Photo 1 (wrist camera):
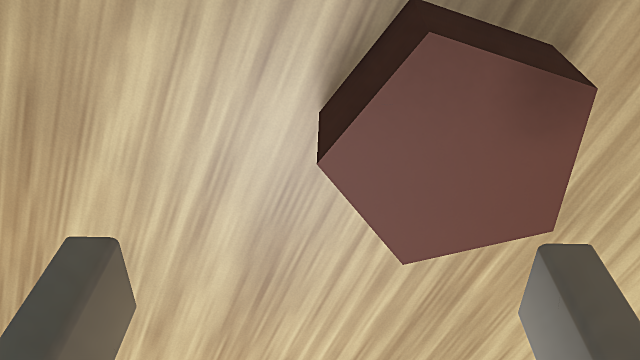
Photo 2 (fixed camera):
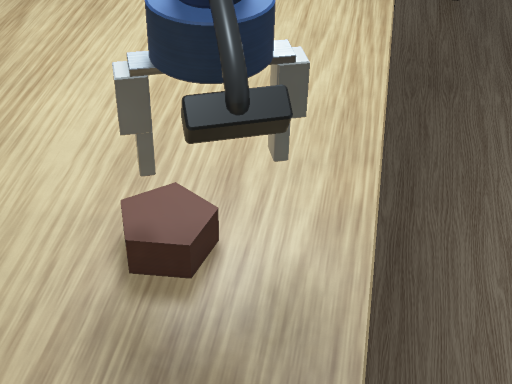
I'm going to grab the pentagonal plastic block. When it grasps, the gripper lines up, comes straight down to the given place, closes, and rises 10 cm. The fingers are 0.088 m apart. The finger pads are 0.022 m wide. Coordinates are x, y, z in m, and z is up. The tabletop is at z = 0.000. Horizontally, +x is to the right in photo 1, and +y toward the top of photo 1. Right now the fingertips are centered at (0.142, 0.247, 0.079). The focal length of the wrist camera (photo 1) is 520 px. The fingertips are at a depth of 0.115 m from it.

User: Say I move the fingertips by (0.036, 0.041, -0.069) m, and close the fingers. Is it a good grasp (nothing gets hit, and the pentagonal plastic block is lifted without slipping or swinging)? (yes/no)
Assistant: no

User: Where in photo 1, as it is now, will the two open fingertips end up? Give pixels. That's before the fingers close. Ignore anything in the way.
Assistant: (302, 4) and (609, 6)

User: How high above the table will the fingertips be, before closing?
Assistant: 0.011 m

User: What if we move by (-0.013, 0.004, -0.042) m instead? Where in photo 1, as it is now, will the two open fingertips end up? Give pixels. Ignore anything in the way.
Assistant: (130, 159) and (437, 163)

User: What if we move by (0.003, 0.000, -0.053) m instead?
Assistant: (195, 152) and (481, 155)

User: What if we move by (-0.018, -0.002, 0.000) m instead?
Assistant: (54, 277) and (445, 283)
